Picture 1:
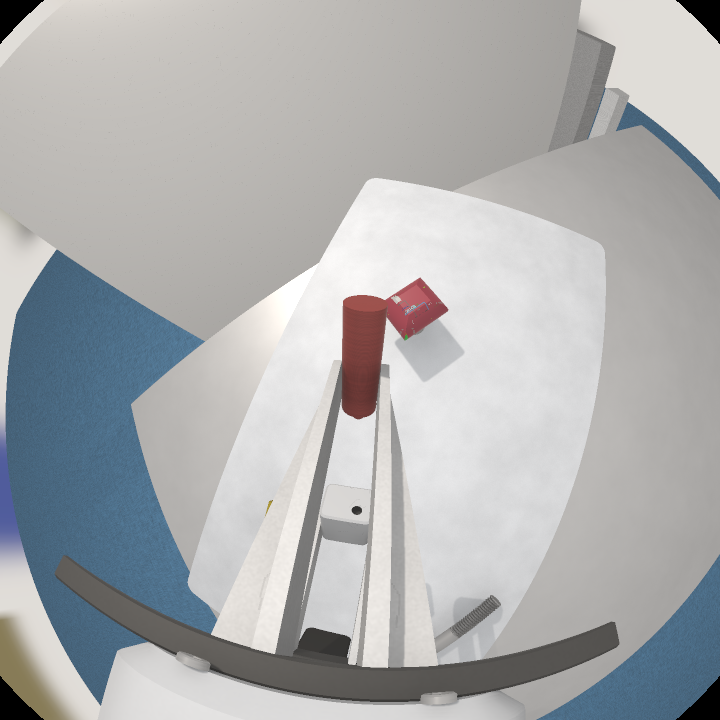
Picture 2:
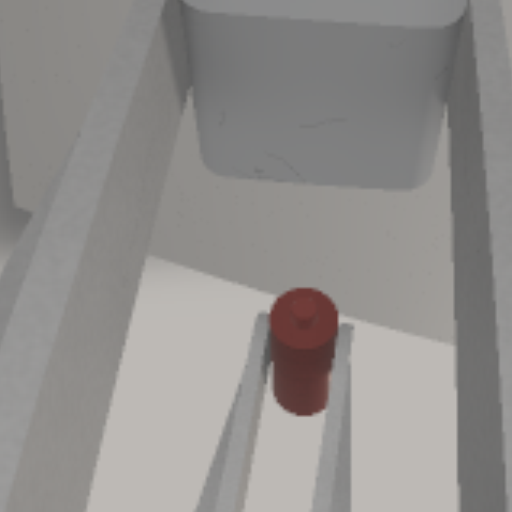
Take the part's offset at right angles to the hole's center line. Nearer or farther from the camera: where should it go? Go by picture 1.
nearer
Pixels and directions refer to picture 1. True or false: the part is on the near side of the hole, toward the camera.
False
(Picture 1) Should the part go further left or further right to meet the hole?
right
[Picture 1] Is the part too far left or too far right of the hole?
left
